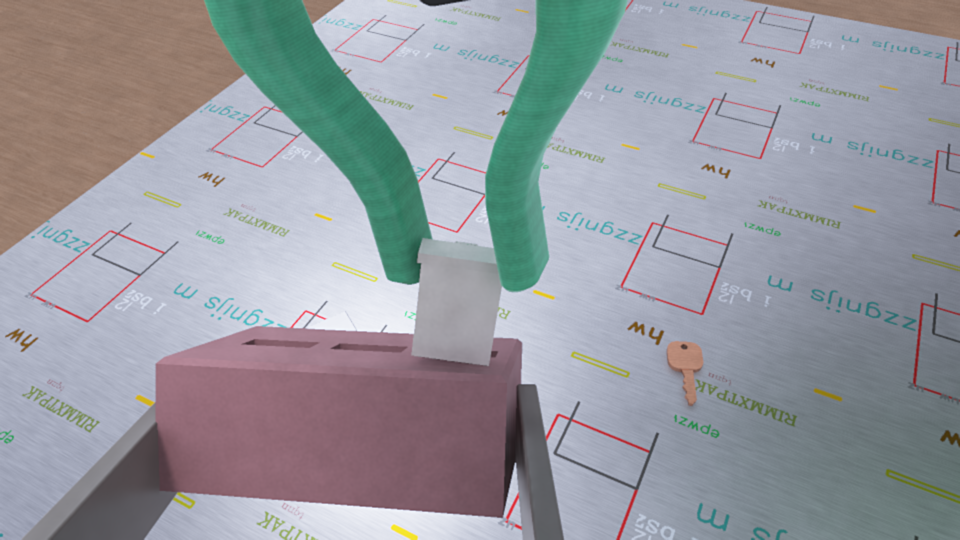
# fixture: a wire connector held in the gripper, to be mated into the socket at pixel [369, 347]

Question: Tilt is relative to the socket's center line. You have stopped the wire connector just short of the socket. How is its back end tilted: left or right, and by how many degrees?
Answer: Right, 4°
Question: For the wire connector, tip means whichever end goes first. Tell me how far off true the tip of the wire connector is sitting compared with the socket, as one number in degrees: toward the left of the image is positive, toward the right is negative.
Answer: 4°
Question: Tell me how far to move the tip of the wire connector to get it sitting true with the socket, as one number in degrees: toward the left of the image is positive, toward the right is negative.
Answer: -4°
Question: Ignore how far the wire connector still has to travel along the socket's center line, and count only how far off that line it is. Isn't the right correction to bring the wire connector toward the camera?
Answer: No
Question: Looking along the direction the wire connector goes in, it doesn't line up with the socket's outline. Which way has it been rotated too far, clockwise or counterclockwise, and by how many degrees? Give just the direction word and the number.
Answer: counterclockwise 7
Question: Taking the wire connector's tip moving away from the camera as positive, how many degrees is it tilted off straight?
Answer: 22°
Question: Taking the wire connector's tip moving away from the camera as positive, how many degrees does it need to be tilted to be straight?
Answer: -22°
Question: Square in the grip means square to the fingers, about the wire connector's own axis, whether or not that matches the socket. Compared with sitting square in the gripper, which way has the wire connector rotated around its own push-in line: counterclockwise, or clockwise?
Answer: It has rotated counterclockwise, by 20 degrees.
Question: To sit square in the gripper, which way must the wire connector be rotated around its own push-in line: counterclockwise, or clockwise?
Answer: It must be rotated clockwise, by 20 degrees.
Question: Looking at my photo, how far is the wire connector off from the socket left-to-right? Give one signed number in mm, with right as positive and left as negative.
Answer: +17.4 mm
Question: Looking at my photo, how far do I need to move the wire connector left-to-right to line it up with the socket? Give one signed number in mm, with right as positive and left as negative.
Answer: -17.4 mm
